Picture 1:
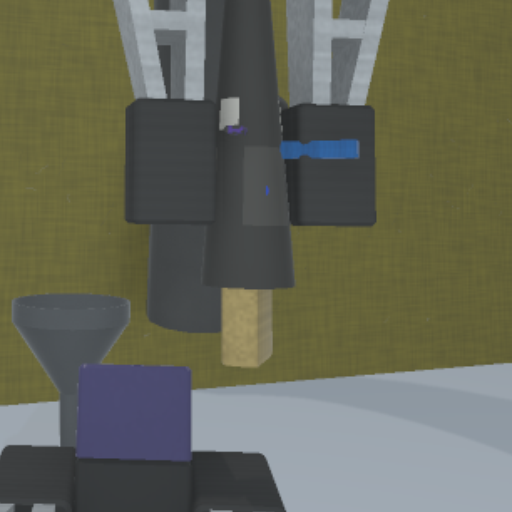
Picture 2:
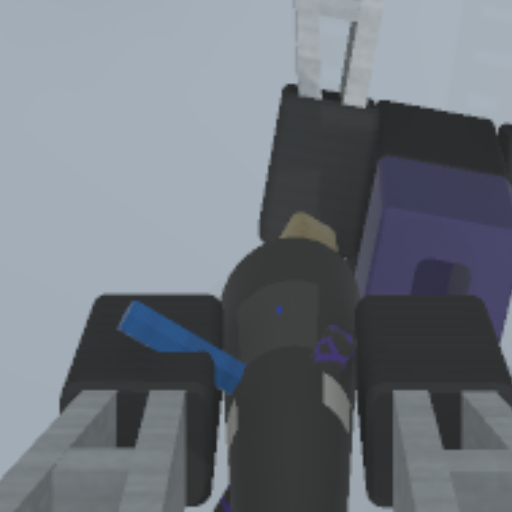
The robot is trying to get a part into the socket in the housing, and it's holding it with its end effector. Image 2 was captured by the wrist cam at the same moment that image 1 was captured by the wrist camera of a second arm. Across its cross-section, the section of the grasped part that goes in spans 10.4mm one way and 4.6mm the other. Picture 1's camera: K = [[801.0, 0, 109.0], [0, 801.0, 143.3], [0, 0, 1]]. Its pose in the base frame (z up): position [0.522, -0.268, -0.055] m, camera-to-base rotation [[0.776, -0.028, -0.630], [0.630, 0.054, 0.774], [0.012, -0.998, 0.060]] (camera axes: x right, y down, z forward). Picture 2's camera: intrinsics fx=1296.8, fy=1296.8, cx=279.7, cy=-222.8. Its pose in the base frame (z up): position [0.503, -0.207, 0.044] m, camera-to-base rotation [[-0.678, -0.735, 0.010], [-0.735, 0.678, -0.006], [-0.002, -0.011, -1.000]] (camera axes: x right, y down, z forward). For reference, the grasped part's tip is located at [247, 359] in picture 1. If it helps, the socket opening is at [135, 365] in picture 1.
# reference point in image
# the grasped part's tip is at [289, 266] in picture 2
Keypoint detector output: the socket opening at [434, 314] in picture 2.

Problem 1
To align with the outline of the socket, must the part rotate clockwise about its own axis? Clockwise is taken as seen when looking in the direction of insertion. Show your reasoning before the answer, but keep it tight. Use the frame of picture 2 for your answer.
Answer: Across its tip, its midline runs from [269, 255] to [309, 278]
Matched to the socket, that would run from [266, 262] to [312, 271]
So it's rolled about 20° clockwise
Answer: No
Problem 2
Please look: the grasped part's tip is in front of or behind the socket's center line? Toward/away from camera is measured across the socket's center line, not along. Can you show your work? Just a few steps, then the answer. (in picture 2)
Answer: Picture 2: tip at [289, 266], socket at [434, 314]
Picture 1: tip at [247, 359], socket at [135, 365]
Let g be the gap along the axis, d the offset away from picture 2's camera, and s the offset to the right in picture 2
s ≈ -13.3 mm
In picture 2 it looks -5.1 mm out along the axis: 0.55 g + 0.83 d + 0.08 s = -5.1
In picture 1 it looks 1.0 mm out along the axis: 1.0 g = 1.0
Solving: g = 1.0 mm, d = -5.5 mm
Answer: In front
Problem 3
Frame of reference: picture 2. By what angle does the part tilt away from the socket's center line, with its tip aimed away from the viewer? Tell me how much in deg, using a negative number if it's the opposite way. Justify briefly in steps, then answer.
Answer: If it were straight, the part would be seen about 32° from end-on
It's seen about 22° from end-on
Its back end leans 32 - 22 = 10° toward the viewer, so its tip points away from the viewer
Answer: +10
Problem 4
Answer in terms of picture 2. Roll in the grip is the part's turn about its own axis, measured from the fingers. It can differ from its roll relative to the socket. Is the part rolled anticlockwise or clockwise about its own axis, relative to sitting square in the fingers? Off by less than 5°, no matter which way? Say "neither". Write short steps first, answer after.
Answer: Across its tip, its midline runs from [269, 255] to [309, 278]
Square in the fingers, that would run from [266, 266] to [312, 266]
So it's rolled about 31° clockwise
Answer: Clockwise
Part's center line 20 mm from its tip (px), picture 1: [247, 201]
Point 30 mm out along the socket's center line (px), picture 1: [139, 142]
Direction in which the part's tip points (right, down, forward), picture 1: [-0.01, 1.00, -0.09]
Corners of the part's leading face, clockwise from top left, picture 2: [296, 209], [336, 233], [282, 324], [242, 300]
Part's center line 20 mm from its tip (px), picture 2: [289, 368]
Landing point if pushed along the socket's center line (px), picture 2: [290, 260]
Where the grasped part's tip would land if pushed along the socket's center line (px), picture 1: [247, 368]
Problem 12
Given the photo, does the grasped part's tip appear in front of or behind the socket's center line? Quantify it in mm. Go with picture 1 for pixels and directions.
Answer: In front, 1.7 mm
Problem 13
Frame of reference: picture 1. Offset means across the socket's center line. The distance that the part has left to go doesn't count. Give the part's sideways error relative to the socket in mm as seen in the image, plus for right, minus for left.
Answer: +14.4 mm
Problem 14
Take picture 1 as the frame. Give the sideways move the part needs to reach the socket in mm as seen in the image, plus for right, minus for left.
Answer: -14.4 mm
